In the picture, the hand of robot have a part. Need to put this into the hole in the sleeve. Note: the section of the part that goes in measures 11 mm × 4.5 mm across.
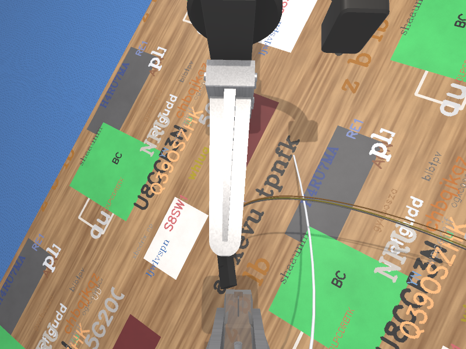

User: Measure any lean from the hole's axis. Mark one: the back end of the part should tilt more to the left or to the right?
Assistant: right

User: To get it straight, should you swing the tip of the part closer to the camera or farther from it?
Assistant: farther

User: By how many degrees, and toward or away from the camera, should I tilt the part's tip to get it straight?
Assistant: 19 degrees, away from the camera.

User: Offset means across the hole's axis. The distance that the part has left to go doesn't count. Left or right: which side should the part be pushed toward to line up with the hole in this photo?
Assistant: right

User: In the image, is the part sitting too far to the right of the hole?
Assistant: No
